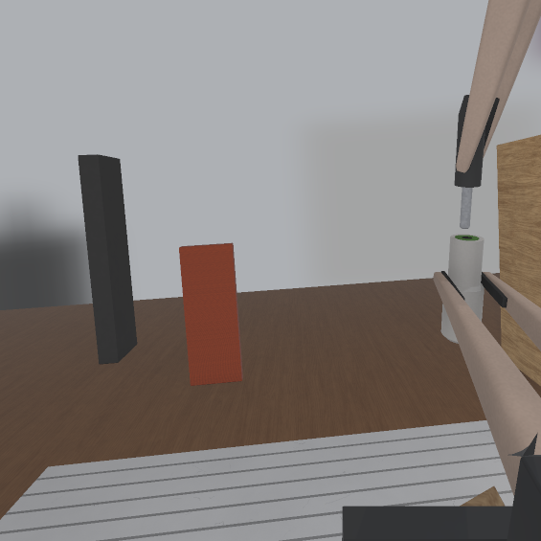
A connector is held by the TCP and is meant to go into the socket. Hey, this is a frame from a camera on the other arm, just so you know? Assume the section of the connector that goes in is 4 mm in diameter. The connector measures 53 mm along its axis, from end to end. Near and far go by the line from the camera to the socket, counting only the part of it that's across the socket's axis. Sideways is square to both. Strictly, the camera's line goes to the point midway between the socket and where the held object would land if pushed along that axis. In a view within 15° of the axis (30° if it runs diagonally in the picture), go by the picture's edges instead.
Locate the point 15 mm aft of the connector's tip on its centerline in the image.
[467, 192]
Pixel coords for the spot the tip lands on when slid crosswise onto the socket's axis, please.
[467, 228]
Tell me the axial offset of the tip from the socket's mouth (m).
0.0040 m
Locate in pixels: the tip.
[464, 228]
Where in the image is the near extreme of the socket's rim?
[466, 239]
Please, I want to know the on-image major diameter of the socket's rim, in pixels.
11 px
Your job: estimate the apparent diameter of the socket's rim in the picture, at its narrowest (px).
2 px
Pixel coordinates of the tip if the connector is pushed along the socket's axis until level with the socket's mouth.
[464, 237]
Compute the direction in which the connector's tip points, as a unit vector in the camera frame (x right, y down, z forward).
[0.03, 0.96, 0.27]
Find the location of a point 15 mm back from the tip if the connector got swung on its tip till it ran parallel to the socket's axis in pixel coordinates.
[467, 192]
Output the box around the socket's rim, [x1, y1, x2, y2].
[461, 236, 472, 239]
